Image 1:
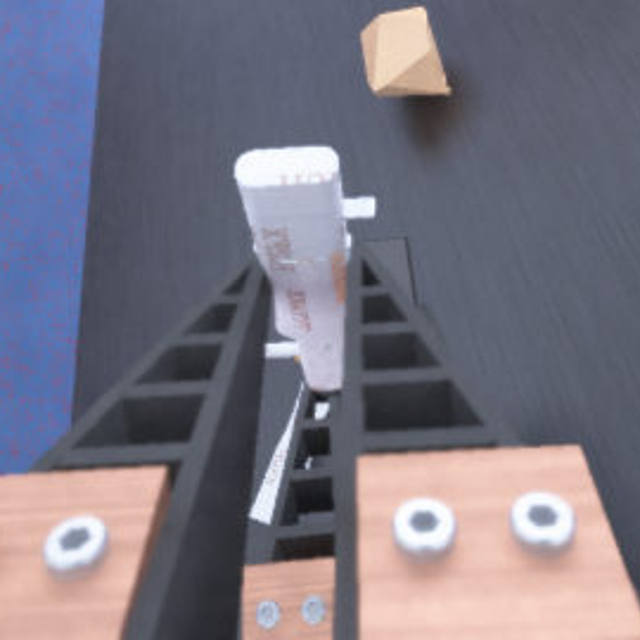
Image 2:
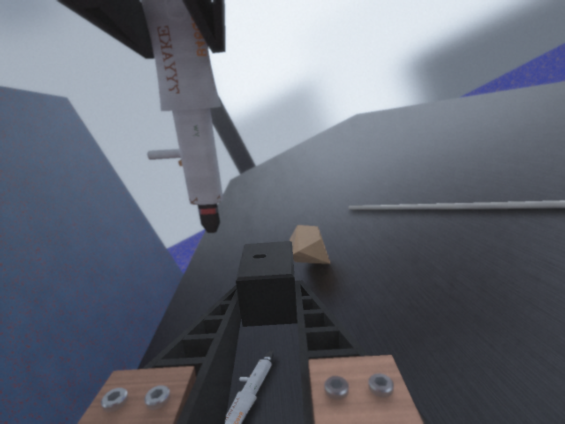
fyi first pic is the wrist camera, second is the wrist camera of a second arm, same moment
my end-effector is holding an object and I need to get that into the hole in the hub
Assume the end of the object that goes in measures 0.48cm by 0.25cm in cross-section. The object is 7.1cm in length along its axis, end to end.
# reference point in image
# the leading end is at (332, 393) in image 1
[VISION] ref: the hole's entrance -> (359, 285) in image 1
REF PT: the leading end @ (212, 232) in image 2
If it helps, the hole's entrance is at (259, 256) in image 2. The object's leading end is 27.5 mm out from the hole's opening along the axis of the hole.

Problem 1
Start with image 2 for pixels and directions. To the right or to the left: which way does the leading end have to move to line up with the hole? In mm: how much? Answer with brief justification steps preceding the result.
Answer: Leading end at (212, 232), hole at (259, 256)
Gap along the axis ≈ 27.5 mm
Pushed straight in, it lands at (227, 320)
Its miss has a component of 39.9 px to the left
Scale that way ≈ 3.05 px/mm
Offset = 39.9 / 3.05 = 13.1 mm
=> Right, 13.1 mm
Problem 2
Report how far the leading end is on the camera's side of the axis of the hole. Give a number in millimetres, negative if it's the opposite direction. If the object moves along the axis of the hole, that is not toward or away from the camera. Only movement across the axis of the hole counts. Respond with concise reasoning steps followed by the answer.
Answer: Image 2: leading end at (212, 232), hole at (259, 256)
Image 1: leading end at (332, 393), hole at (359, 285)
Let g be the gap along the axis, d the offset away from image 2's camera, and s the offset to the right in image 2
s ≈ -13.1 mm
In image 2 it looks 7.4 mm out along the axis: 0.87 g + 0.49 d + 0.03 s = 7.4
In image 1 it looks -18.5 mm out along the axis: 0.46 g + 0.87 d + 0.15 s = -18.5
Solving: g = 28.0 mm, d = -33.8 mm
=> 33.8
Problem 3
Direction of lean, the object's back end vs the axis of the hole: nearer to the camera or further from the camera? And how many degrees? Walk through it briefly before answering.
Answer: If it were straight, the object would be seen about 66° from end-on
It's seen about 66° from end-on
Its back end leans 66 - 66 = 0°
=> 0°
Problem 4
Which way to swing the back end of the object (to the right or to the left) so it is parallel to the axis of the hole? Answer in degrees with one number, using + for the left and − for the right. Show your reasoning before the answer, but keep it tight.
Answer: Leading end at (212, 232)
30 mm back along its center line: (190, 105)
If it were straight, that would be at (190, 105)
The difference has a component of 0.0 px to the left
At about 4.78 px/mm, that's 0.0 / 4.78 = 0.0 mm
Its back end leans asin(0.0 / 30) = 0° that way
=> 0
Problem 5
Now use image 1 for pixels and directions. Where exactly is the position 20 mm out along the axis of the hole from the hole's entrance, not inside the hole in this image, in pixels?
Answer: (354, 241)
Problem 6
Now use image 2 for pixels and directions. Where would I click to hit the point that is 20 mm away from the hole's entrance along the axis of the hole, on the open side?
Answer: (254, 207)
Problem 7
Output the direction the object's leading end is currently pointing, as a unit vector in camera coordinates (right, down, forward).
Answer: [0.07, 0.93, 0.37]
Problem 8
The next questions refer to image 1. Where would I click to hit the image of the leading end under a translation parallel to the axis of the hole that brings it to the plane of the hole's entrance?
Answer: (342, 445)
